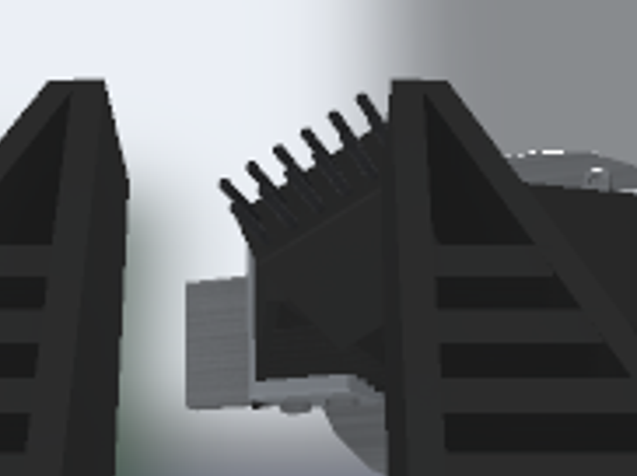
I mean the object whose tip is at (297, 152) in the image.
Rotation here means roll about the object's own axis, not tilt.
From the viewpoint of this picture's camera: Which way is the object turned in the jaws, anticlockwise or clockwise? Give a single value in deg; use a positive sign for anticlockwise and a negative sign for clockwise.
28

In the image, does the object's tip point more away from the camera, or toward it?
Toward

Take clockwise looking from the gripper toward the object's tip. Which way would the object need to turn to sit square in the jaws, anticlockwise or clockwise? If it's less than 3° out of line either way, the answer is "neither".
Anticlockwise
